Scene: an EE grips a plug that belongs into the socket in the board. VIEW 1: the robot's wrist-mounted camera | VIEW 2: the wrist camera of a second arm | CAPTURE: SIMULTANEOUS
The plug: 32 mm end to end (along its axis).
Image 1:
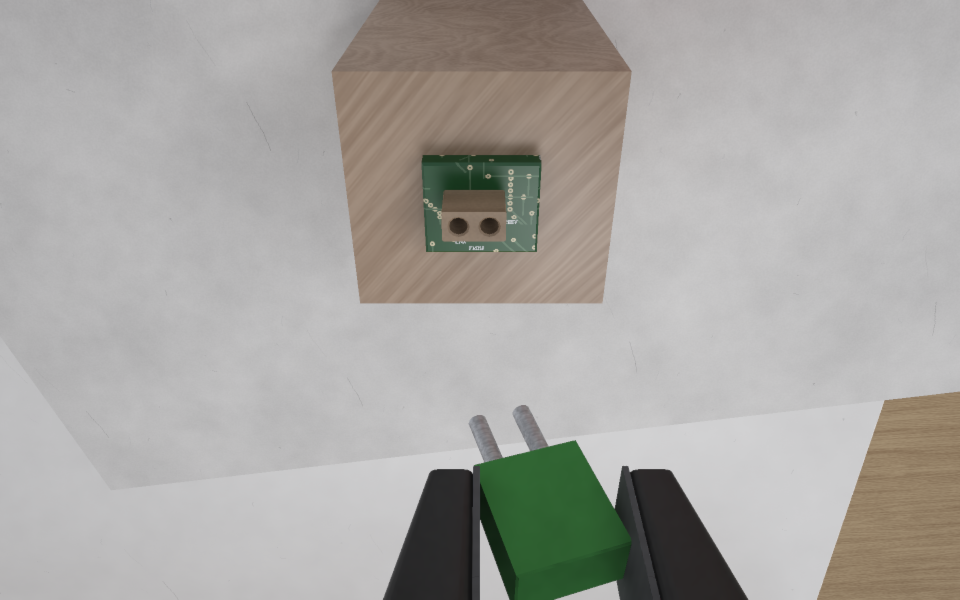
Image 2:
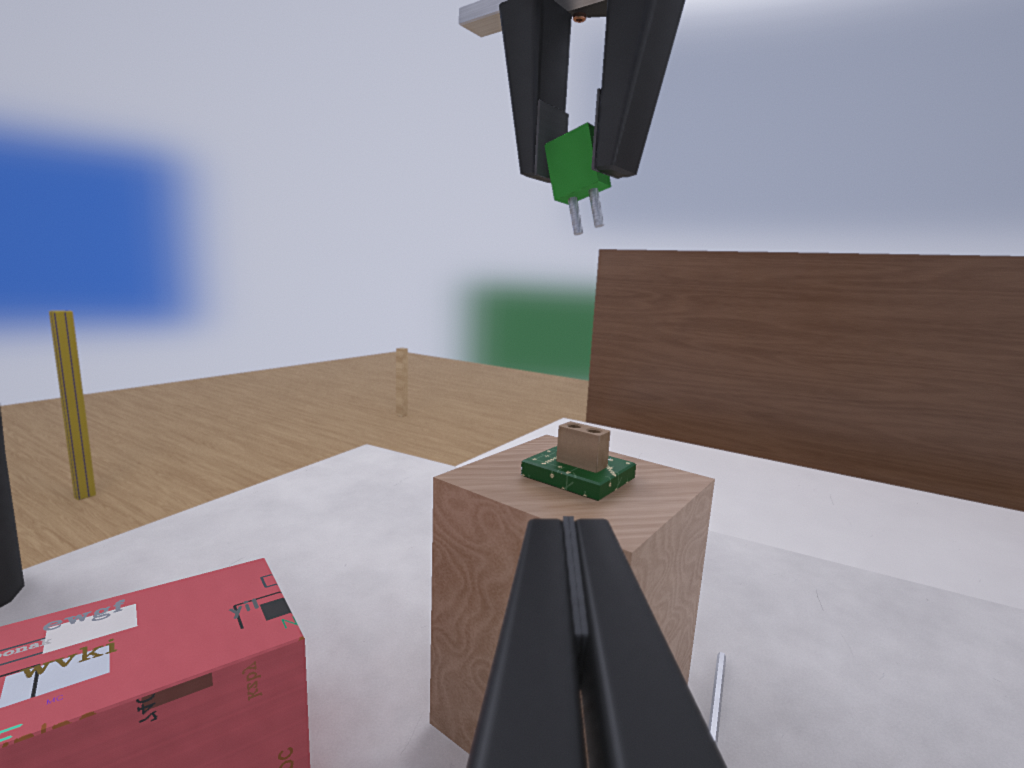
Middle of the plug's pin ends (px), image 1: (499, 416)
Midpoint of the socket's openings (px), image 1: (473, 226)
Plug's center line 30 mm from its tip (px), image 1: (568, 567)
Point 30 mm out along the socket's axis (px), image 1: (472, 291)
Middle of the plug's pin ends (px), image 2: (588, 230)
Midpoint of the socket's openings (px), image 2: (584, 428)
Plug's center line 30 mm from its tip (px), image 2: (573, 141)
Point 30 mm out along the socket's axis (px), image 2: (590, 343)
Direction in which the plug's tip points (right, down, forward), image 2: [0.17, 0.99, -0.01]
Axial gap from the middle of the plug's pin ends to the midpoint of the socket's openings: 67 mm
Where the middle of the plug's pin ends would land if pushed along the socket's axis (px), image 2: (574, 424)
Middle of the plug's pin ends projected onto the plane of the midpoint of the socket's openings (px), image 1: (492, 232)
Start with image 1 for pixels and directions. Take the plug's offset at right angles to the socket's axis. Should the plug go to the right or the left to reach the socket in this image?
The left
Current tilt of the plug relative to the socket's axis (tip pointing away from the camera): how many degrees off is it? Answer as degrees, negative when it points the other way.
-3
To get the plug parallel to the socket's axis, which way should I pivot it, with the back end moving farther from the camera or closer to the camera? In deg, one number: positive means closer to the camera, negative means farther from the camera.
+3
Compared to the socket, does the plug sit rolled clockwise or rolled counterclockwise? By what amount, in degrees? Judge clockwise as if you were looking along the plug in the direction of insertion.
0°
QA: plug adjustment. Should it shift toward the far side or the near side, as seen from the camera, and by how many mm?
Near side, 2 mm
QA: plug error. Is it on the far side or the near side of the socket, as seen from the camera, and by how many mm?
Far side, 2 mm
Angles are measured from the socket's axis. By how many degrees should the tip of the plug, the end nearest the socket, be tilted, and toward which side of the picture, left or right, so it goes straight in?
18° to the right
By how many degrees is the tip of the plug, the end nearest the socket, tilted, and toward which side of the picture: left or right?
18° to the left
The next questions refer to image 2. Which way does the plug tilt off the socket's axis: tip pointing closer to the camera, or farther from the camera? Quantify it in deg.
Closer, 11°
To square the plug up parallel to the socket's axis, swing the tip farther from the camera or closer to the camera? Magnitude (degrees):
Farther, 11°
